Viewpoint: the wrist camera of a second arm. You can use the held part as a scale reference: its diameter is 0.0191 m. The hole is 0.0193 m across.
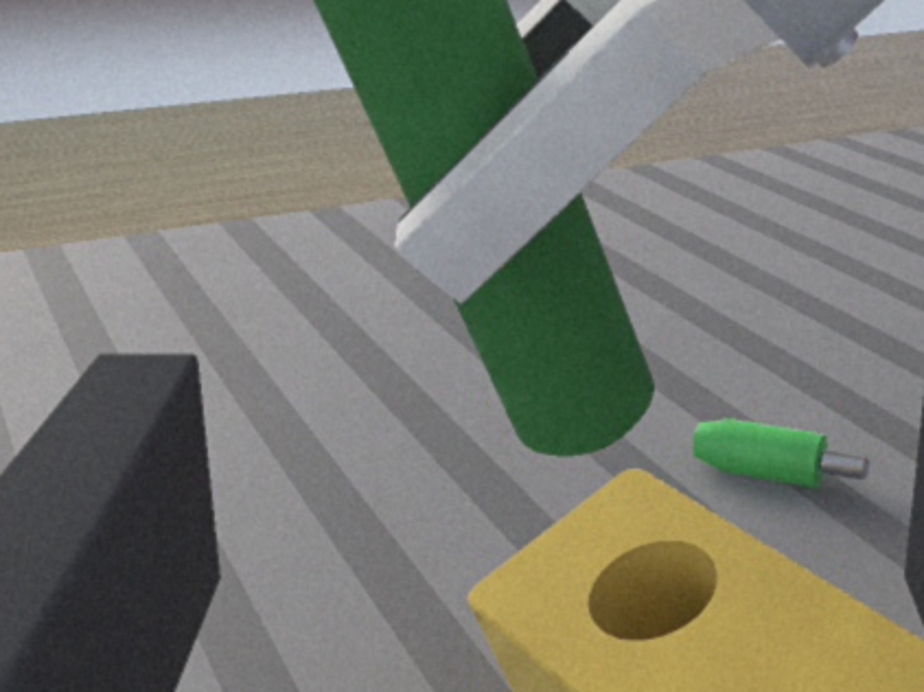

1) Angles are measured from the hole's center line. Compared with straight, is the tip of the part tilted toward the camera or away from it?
The tip is tilted 2° away from the camera.
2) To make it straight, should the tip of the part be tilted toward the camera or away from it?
The tip should be tilted 2° toward the camera.
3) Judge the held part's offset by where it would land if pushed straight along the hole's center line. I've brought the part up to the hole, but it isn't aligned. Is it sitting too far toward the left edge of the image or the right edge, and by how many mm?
The right edge, 0.8 mm
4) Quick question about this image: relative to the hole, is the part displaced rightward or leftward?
It's displaced rightward.
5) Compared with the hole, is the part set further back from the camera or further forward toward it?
Further forward
